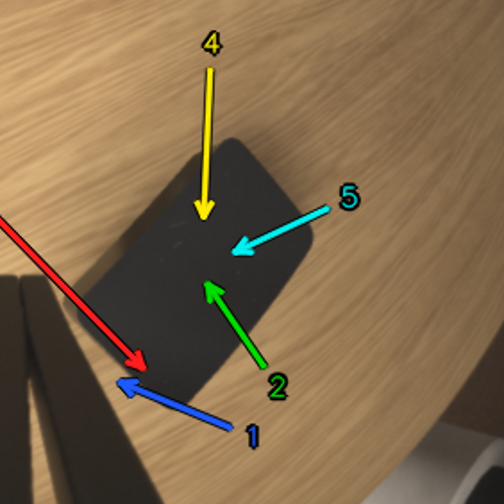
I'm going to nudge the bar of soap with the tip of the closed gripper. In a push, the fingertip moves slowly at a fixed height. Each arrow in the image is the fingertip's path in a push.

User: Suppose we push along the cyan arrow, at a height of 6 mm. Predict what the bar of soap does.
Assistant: It slides along with almost no turn.
